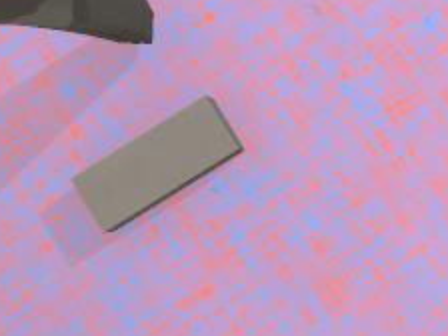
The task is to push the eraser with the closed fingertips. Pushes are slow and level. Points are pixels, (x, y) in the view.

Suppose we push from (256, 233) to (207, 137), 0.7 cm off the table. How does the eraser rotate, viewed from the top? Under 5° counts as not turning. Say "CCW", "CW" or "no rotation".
CCW
